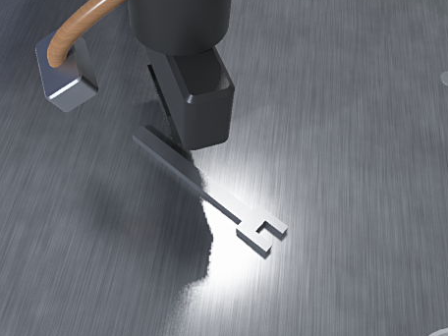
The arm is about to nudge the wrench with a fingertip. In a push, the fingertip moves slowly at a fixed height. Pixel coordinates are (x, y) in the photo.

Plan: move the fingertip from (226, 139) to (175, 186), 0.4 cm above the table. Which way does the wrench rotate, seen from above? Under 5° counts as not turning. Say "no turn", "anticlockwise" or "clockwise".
anticlockwise
